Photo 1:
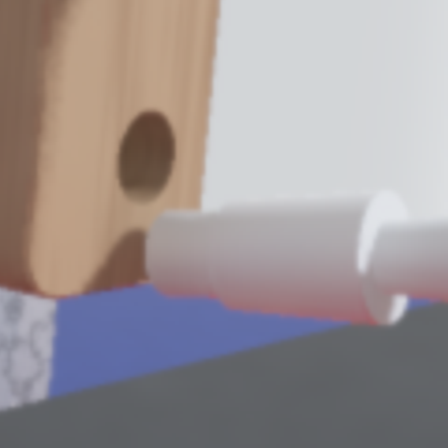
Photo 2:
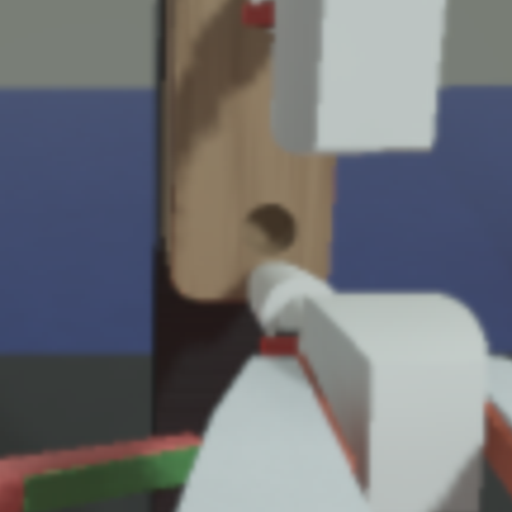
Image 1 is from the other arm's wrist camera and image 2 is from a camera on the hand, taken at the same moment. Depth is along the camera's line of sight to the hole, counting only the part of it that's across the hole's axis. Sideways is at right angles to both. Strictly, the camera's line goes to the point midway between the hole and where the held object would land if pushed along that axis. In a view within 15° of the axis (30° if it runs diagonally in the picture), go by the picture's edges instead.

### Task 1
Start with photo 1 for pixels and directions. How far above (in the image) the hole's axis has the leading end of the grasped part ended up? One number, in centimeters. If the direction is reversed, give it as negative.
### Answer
-0.83
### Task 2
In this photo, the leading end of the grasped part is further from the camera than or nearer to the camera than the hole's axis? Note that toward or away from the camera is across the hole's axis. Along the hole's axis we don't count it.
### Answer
further
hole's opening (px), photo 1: (147, 157)
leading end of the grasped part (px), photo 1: (166, 253)
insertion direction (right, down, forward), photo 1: [-0.83, -0.13, 0.54]
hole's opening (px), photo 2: (269, 230)
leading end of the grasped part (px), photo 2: (271, 285)
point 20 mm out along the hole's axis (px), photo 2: (286, 271)
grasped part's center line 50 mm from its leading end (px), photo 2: (353, 367)
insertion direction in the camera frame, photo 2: [-0.01, -0.34, 0.94]
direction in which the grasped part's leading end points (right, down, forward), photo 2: [-0.07, -0.20, 0.98]
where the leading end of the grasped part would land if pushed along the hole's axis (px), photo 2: (269, 279)
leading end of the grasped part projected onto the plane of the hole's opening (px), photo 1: (141, 247)
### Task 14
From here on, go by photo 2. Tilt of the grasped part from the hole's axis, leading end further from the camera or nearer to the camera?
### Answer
further
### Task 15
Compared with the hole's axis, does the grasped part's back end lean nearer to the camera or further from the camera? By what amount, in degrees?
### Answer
nearer, 6°
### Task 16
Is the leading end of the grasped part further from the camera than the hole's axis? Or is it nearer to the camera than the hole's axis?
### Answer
further
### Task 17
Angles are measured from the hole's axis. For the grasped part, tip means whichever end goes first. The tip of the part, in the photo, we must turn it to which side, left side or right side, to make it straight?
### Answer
right
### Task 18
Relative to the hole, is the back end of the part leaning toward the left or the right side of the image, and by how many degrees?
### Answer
Toward the right side, 7 degrees
